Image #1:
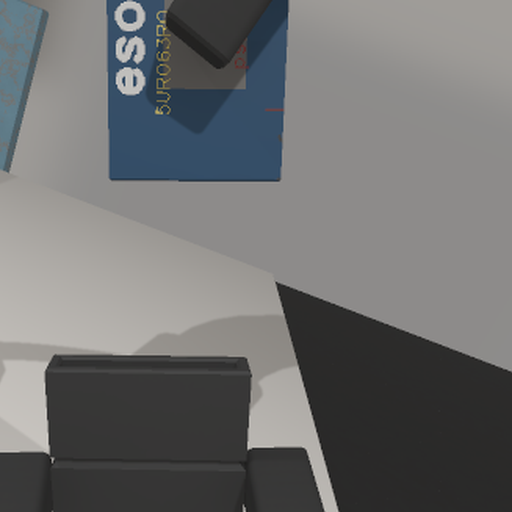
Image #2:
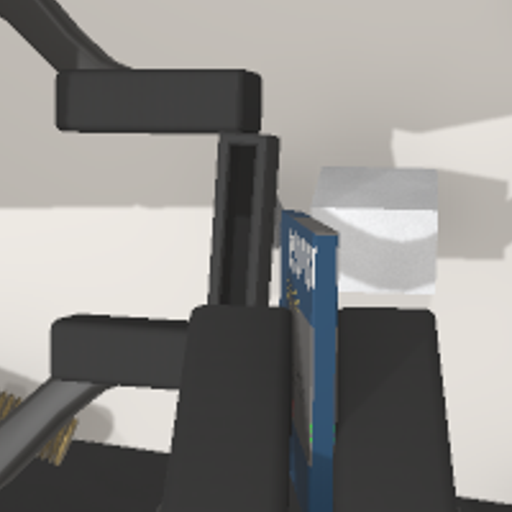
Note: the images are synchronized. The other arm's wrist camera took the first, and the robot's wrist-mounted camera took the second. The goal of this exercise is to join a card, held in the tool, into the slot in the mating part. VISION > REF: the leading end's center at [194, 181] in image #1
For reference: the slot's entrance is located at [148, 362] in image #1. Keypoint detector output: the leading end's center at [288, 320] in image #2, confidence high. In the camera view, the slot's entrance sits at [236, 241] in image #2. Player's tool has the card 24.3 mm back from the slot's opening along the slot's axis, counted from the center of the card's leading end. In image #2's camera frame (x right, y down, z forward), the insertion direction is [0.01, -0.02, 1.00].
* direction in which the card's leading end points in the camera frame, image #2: [-0.13, -0.03, 0.99]
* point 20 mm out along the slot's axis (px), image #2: [219, 255]
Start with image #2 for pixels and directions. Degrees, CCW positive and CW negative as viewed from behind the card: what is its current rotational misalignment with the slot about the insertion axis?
3°
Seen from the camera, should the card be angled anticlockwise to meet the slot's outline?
No
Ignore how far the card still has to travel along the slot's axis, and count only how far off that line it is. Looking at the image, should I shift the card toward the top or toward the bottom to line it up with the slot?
Shift it toward the top of the image.
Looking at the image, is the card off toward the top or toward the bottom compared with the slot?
It's off toward the bottom of the image.
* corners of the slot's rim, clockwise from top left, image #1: [62, 357], [236, 359], [238, 367], [58, 365]
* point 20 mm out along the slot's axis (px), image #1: [148, 219]
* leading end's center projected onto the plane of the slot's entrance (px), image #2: [297, 291]
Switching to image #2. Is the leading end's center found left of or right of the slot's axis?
right
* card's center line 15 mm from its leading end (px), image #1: [196, 65]
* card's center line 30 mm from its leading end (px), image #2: [320, 378]
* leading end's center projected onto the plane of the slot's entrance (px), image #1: [190, 344]
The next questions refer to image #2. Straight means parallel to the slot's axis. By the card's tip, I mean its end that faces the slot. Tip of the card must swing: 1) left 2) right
2
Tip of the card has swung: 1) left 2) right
1
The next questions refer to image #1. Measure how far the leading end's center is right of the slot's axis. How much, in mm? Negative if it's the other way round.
6
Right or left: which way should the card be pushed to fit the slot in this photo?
It should be pushed to the left.
